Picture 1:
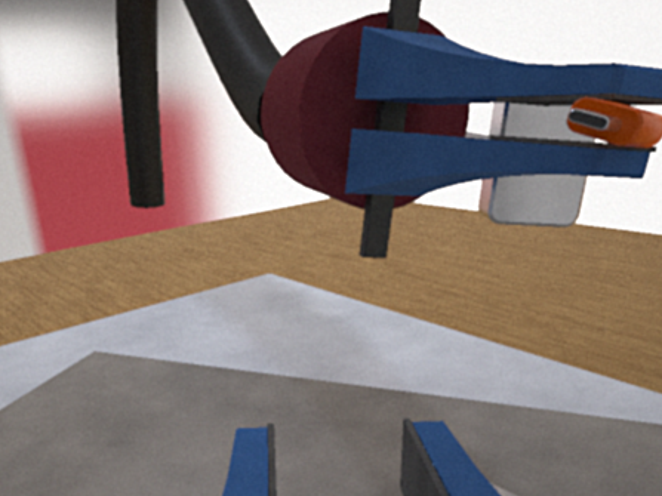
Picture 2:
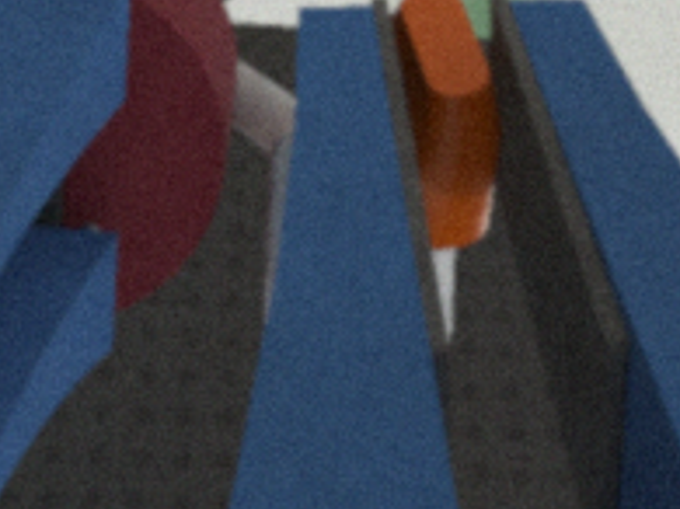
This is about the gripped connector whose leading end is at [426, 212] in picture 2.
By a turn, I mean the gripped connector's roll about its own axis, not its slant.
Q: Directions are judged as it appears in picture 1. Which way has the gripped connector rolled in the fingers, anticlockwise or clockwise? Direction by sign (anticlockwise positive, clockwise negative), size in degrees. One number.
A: -12
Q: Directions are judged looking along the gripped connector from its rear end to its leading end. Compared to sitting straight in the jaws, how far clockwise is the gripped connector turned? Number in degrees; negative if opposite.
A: -12
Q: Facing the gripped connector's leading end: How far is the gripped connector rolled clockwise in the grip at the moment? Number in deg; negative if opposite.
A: 12
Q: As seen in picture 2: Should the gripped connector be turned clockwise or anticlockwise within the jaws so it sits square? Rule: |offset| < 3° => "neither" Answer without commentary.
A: clockwise
